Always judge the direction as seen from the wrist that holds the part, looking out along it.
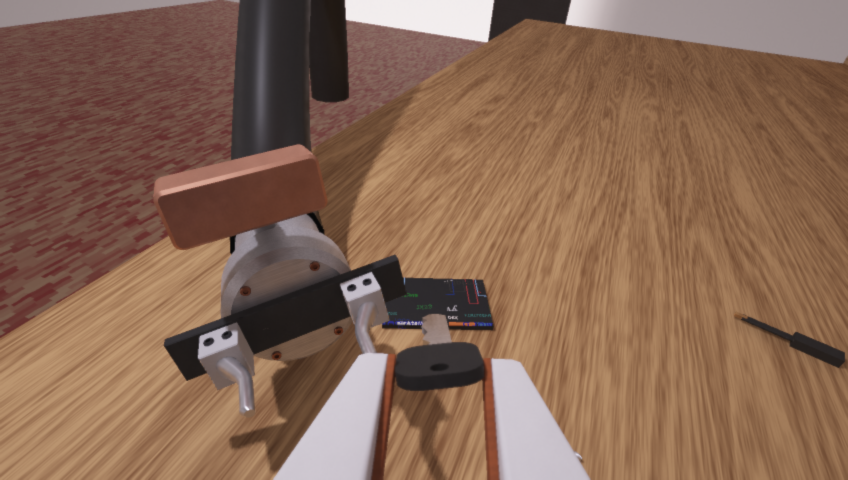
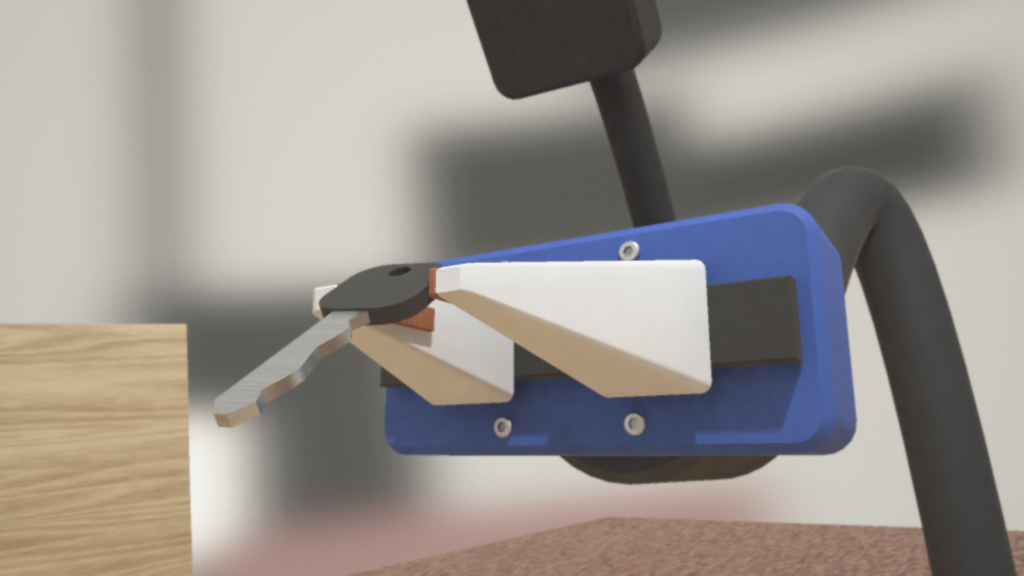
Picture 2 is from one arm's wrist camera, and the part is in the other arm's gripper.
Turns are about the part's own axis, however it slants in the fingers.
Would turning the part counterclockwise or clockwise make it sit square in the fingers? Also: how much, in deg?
clockwise, 7°

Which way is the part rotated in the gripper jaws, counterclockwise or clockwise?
counterclockwise
